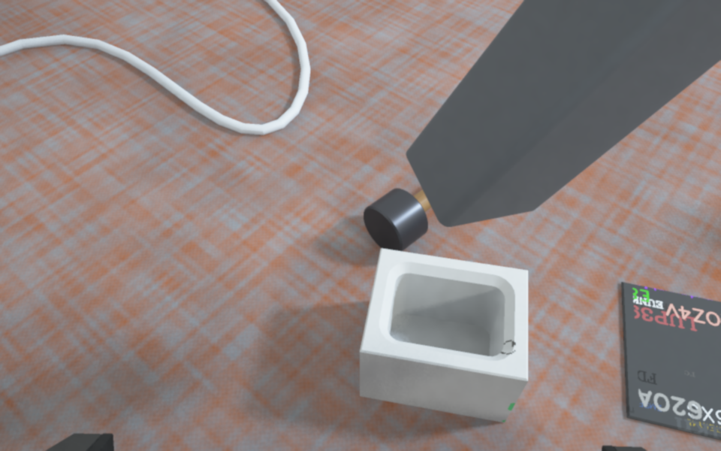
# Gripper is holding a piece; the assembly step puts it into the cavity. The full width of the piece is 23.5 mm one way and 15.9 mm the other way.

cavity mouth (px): (448, 308)
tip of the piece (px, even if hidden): (471, 182)
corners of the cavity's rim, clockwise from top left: (397, 266), (507, 283), (505, 354), (385, 334)
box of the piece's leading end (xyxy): [405, 145, 533, 226]
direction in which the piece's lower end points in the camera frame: [-0.40, 0.50, 0.77]
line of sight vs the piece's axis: 50 deg
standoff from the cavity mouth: 41.0 mm
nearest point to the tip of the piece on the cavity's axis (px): (476, 189)
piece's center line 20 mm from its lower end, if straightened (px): (491, 91)
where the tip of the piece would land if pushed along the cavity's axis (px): (444, 302)
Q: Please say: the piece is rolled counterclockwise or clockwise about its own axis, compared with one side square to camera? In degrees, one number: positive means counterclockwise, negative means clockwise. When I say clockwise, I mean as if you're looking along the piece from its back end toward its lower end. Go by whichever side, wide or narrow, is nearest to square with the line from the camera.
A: -26
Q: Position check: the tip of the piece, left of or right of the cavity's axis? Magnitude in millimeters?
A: 1.2 mm left
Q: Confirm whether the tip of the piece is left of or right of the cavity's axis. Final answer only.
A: left
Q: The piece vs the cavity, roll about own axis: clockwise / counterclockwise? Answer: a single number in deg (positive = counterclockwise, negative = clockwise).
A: 36
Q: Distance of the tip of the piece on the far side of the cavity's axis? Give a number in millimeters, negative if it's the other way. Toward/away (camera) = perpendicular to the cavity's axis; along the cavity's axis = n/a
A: 1.4
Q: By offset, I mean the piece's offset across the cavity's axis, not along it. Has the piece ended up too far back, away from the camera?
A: Yes
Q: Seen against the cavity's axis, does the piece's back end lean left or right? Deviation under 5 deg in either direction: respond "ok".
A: right
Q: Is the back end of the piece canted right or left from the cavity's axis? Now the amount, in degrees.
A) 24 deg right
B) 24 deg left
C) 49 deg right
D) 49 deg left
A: A
